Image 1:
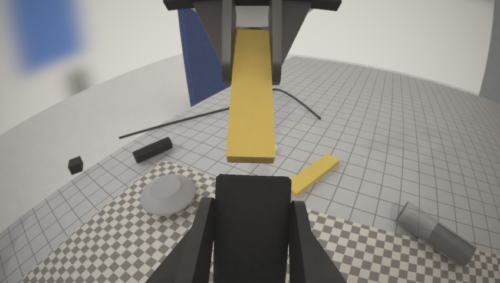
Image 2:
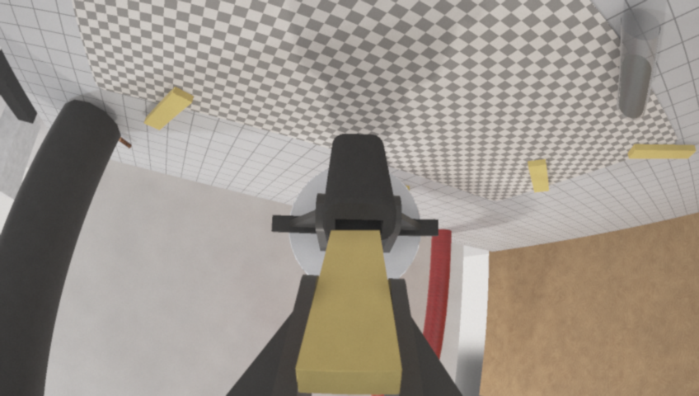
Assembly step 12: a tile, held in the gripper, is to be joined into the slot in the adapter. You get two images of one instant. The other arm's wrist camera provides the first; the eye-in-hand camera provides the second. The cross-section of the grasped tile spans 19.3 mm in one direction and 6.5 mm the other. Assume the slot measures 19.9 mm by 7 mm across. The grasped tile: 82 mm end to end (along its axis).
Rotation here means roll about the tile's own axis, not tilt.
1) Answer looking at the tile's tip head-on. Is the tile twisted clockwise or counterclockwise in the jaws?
clockwise
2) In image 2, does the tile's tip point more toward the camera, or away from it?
away
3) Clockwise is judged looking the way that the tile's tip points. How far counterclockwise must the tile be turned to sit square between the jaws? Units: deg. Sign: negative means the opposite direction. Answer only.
-2
